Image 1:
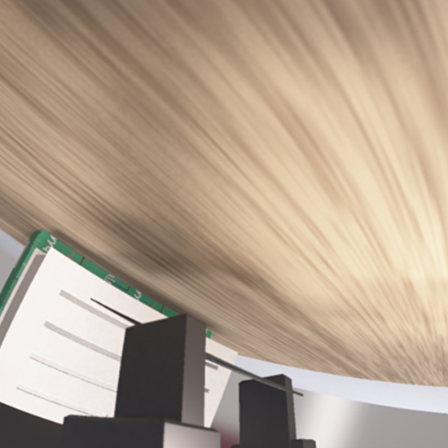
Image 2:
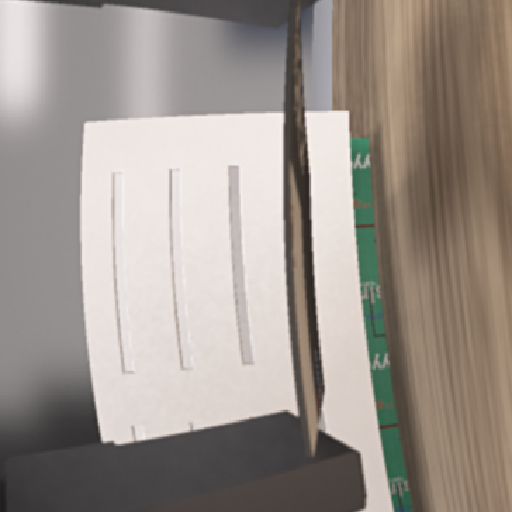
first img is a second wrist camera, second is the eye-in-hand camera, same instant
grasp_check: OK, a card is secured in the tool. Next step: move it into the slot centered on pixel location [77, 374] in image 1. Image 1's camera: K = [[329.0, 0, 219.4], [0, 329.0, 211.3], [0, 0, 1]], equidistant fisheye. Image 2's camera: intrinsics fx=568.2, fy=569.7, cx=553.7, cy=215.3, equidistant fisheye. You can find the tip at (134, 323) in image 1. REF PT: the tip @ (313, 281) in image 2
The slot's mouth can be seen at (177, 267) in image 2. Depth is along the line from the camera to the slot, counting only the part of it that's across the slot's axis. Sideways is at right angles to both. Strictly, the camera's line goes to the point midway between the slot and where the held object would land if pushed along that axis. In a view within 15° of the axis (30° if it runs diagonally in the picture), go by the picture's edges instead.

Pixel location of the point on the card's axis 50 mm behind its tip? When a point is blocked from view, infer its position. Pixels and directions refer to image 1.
(190, 350)
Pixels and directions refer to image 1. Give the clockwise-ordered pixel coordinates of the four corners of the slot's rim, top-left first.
(31, 351), (119, 387), (117, 392), (29, 357)
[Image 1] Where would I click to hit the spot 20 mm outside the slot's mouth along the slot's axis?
(91, 387)
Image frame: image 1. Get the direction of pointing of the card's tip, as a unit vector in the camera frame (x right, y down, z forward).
[-0.63, 0.08, 0.77]
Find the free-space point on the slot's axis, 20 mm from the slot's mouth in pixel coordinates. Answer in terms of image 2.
(163, 261)
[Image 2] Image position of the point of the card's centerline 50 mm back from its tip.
(303, 249)
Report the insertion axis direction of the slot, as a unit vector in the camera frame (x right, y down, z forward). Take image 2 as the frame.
[-0.45, 0.15, 0.88]
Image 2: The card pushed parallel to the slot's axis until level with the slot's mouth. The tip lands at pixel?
(309, 284)
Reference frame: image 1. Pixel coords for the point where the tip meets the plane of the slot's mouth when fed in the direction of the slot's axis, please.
(115, 317)
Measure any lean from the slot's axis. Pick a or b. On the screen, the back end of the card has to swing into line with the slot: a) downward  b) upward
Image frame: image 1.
b
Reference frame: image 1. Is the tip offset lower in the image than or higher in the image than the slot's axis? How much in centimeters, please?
higher, 3.92 cm
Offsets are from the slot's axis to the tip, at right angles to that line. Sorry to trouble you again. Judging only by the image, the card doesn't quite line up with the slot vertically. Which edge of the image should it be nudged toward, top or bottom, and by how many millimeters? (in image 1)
Bottom, 39.2 mm
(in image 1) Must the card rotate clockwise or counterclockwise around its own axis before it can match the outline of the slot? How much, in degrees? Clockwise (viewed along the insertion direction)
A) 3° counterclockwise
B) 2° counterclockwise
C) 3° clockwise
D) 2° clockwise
B
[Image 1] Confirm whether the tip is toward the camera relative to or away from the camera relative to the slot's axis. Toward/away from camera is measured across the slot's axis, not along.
away
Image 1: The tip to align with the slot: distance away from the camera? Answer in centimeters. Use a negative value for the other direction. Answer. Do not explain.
-0.38
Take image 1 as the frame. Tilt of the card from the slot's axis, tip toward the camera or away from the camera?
away
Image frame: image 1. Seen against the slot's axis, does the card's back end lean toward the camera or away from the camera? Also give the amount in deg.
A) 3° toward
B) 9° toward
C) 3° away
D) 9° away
A
